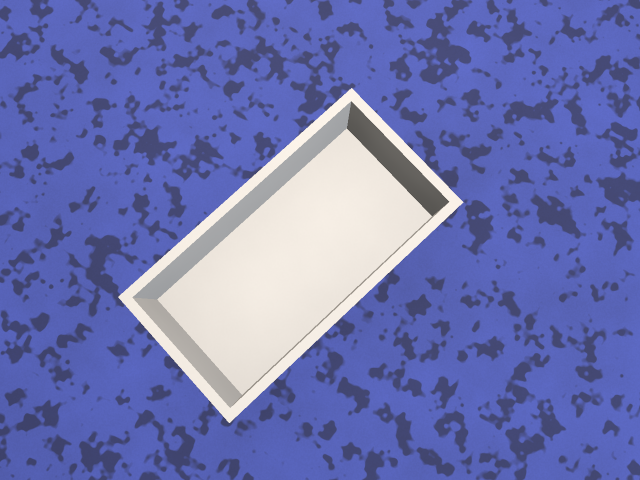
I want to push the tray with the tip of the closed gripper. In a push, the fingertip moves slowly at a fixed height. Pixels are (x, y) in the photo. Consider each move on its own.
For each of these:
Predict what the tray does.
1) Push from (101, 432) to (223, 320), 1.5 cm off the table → It slides along with almost no turn.
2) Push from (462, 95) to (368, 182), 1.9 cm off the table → It slides along with almost no turn.
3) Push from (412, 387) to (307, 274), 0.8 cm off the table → It slides along with almost no turn.
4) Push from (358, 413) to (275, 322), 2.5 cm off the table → It slides, and turns clockwise by about 15° (seen from above).
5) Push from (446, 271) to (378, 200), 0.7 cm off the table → It slides, and turns counterclockwise by about 25° (seen from above).
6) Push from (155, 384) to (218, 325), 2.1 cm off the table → It slides along with almost no turn.
